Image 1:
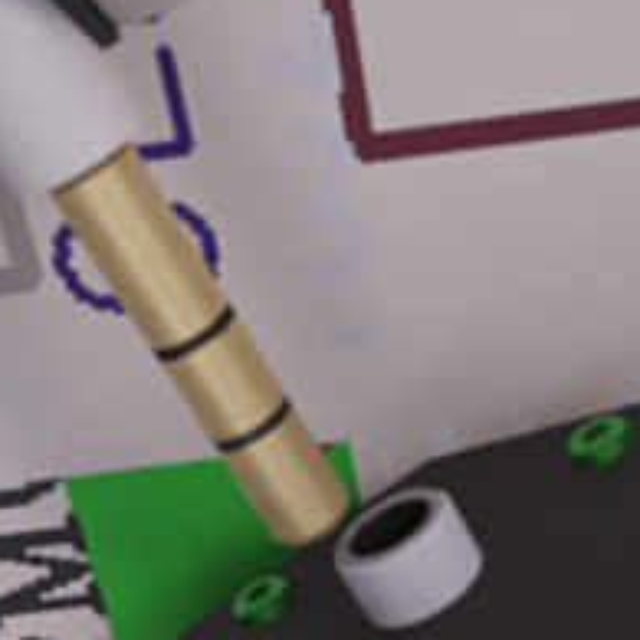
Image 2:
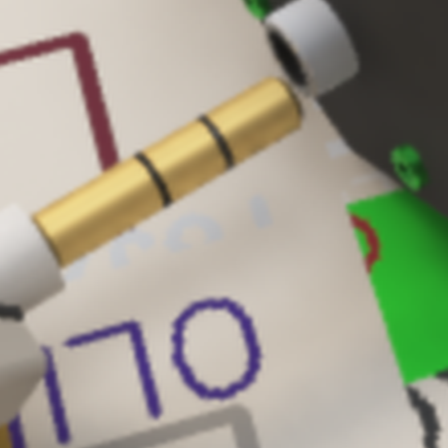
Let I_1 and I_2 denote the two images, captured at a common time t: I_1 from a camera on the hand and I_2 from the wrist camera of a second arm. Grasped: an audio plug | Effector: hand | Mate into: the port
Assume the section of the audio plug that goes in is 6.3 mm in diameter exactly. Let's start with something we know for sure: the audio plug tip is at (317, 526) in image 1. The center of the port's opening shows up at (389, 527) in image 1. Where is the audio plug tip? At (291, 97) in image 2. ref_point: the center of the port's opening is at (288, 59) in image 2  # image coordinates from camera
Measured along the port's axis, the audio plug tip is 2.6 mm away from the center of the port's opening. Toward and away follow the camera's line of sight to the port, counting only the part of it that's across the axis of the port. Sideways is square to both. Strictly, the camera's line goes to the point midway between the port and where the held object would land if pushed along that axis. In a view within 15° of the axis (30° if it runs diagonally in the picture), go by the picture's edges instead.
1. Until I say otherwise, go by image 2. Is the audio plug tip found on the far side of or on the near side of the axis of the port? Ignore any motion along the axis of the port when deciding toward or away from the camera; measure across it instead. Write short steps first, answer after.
Image 2: tip at (291, 97), port at (288, 59)
Image 1: tip at (317, 526), port at (389, 527)
Let g be the gap along the axis, d the offset away from image 2's camera, and s the offset downward in image 2
s ≈ 3.7 mm
In image 2 it looks 1.7 mm out along the axis: 0.96 g + 0.27 d = 1.7
In image 1 it looks -4.5 mm across the axis (right is positive): 0.79 d - 0.61 s = -4.5
Solving: g = 2.6 mm, d = -2.8 mm
Answer: near side
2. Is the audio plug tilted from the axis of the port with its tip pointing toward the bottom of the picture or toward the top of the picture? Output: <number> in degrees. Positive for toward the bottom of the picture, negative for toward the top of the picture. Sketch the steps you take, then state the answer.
Tip at (291, 97)
30 mm back along its center line: (38, 247)
If it were straight, that would be at (38, 245)
The difference has a component of 1.3 px toward the bottom of the picture
At about 10.02 px/mm, that's 1.3 / 10.02 = 0.1 mm
Its rear end leans asin(0.1 / 30) = 0° that way
Answer: 0
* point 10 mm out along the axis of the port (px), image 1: (321, 416)
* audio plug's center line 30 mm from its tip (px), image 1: (80, 153)
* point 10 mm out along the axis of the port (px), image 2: (206, 105)
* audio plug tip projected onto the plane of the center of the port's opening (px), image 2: (312, 85)
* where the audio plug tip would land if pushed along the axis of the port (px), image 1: (335, 553)
